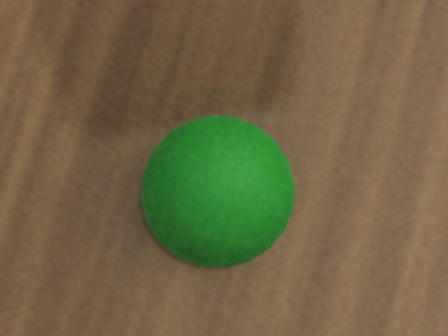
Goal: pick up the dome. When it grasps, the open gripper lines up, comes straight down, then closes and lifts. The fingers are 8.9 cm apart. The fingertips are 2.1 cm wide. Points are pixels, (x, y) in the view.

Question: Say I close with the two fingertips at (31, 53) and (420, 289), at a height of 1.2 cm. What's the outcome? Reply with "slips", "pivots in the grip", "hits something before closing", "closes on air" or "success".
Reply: slips
